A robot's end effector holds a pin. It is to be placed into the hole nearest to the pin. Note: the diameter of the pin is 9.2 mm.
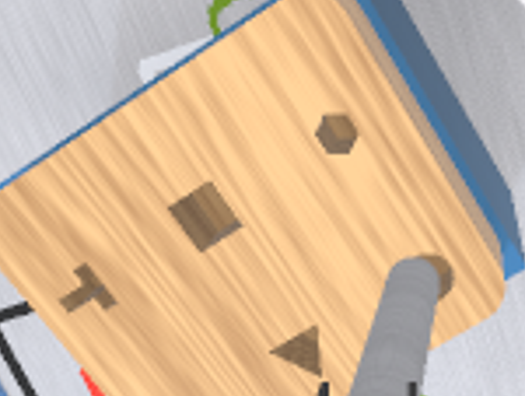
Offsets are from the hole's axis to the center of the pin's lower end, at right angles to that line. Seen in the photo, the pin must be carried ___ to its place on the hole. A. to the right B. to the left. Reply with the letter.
A
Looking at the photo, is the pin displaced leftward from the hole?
Yes
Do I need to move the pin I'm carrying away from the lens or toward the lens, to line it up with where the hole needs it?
I need to move it away from the lens.
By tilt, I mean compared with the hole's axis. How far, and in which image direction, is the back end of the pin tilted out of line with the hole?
2.0° to the left
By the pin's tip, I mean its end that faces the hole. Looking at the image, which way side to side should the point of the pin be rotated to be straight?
Left
